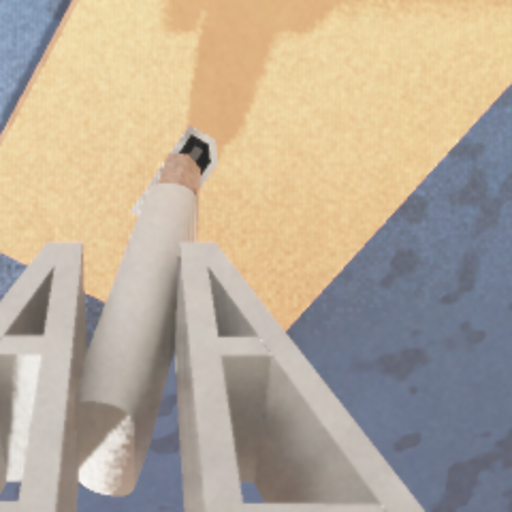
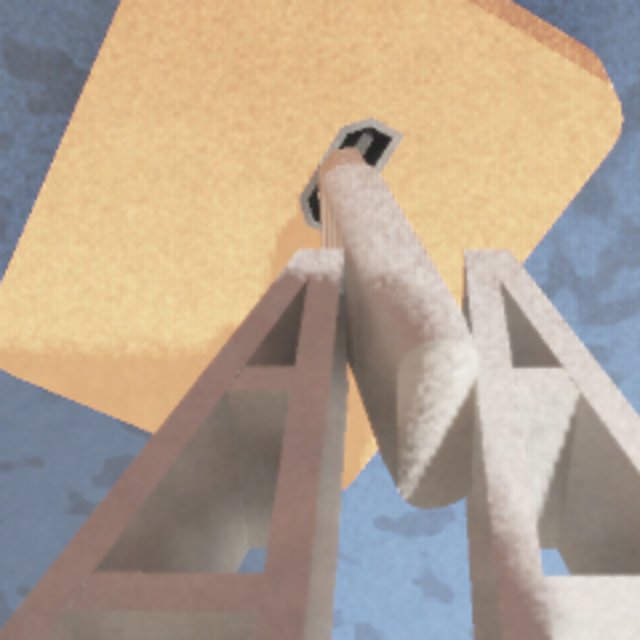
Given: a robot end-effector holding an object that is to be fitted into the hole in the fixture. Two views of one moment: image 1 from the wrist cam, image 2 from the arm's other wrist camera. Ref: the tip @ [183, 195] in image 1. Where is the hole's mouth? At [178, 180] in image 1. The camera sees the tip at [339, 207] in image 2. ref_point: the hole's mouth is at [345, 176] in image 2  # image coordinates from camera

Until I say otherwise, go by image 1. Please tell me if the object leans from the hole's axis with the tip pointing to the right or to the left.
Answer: right
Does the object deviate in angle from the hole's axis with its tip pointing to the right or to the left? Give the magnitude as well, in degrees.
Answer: 13 degrees right
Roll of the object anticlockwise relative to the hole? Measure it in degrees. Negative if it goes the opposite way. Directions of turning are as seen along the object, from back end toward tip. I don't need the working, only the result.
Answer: 30
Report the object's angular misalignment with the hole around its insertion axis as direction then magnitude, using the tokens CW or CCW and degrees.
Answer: CCW 30
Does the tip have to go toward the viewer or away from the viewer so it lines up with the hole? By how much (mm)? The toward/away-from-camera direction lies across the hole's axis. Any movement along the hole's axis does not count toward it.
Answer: 0.7 mm away
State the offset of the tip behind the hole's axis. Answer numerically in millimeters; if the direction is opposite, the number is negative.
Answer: -0.7
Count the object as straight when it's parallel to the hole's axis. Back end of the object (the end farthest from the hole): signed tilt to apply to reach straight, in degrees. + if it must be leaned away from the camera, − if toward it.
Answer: -5°
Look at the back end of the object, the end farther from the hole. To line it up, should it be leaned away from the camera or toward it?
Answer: Toward it
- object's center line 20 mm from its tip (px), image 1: [154, 288]
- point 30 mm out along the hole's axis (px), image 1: [189, 300]
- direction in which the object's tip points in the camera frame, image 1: [0.24, -0.66, 0.71]
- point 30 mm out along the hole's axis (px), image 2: [330, 321]
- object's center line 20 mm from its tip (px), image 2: [373, 282]
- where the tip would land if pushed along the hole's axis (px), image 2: [341, 182]
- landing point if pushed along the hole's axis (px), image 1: [181, 175]
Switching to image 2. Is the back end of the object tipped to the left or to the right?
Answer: right
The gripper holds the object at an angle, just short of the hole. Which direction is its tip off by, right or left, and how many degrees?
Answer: Left, 12 degrees
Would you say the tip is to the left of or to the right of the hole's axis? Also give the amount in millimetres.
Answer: 0.3 mm left
